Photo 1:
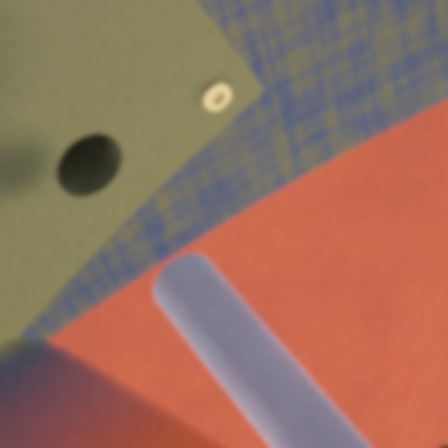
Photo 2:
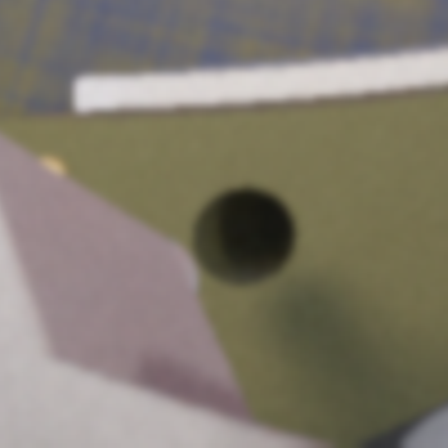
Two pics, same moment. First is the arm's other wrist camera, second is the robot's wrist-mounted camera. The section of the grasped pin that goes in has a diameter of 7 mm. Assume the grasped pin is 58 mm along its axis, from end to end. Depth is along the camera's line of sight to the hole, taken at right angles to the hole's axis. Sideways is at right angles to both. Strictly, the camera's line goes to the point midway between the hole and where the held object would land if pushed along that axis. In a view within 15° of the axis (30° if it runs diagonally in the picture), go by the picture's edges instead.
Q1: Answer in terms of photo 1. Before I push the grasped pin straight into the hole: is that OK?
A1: Yes. It's lined up and straight, so push it straight in.

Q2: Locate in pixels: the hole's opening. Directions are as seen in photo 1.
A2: (89, 165)

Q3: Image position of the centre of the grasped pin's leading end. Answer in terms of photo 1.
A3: (182, 280)

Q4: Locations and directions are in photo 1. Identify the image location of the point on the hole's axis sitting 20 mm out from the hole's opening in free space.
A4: (155, 246)

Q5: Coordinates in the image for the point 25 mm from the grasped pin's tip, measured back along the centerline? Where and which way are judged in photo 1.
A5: (308, 432)

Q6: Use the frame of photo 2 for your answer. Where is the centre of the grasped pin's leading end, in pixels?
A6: (146, 282)

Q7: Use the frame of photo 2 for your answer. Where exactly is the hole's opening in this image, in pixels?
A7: (243, 236)

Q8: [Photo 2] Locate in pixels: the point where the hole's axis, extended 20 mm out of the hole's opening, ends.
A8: (175, 270)

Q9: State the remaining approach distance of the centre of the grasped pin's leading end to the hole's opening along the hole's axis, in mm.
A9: 27 mm

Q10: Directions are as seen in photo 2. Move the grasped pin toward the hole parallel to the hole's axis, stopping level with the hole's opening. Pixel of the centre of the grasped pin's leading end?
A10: (244, 235)

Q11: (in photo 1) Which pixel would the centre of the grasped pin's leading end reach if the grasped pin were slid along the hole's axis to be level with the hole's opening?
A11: (89, 166)
